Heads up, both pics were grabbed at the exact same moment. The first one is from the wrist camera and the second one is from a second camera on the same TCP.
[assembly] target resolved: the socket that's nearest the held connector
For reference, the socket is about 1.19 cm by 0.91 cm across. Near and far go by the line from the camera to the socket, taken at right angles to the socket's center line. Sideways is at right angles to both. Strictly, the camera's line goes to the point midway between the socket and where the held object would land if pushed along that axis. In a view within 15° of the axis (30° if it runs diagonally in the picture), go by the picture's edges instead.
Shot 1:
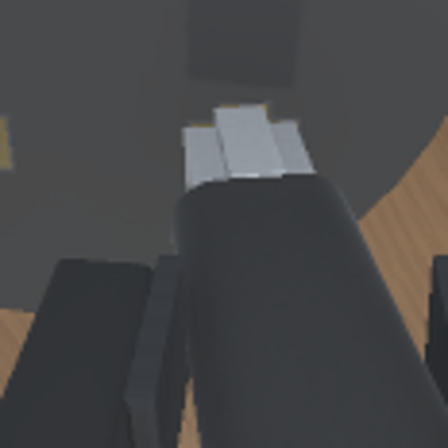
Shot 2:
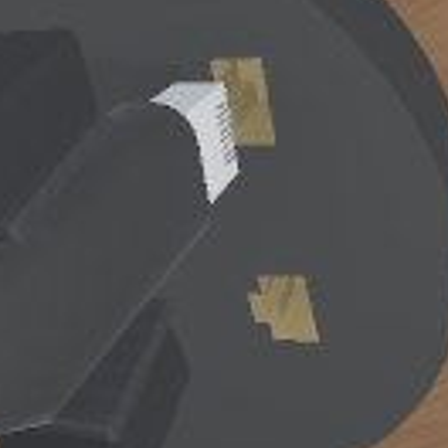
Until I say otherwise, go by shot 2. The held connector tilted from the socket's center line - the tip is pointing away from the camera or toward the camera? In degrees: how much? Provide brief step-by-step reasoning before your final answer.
Tip at [207, 127]
30 mm back along its center line: [94, 230]
If it were straight, that would be at [105, 257]
The difference has a component of 14.0 px toward the camera
At about 7.52 px/mm, that's 14.0 / 7.52 = 1.9 mm
Its rear end leans asin(1.9 / 30) = 4° that way, so its tip points away from the camera
So: away, 4°
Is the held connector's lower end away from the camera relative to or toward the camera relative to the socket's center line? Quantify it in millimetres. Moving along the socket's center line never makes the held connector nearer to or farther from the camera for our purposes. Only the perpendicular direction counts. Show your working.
Shot 2: tip at [207, 127], socket at [243, 102]
Shot 1: tip at [239, 151], socket at [245, 148]
Let g be the gap along the axis, d the offset away from shot 2's camera, and s the offset to the right in shot 2
s ≈ -1.7 mm
In shot 2 it looks 5.3 mm out along the axis: 0.49 g + 0.87 d + 0.01 s = 5.3
In shot 1 it looks 0.3 mm out along the axis: 0.49 g - 0.63 d + 0.6 s = 0.3
Solving: g = 6.1 mm, d = 2.7 mm
So: away, 2.7 mm
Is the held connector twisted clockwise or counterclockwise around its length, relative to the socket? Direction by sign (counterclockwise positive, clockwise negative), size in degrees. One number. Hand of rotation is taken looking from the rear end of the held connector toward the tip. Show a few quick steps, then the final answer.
Across its tip, its midline runs from [200, 82] to [214, 170]
Matched to the socket, that would run from [200, 82] to [214, 170]
So it's rolled about 0°
So: 0
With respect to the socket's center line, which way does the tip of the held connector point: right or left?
right
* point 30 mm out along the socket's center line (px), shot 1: [256, 308]
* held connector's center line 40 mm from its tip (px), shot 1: [312, 401]
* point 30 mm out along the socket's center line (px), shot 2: [155, 220]
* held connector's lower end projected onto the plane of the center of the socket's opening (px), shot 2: [222, 108]
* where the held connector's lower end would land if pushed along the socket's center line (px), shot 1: [238, 125]
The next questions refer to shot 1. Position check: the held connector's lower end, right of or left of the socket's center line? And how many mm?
left, 0.6 mm
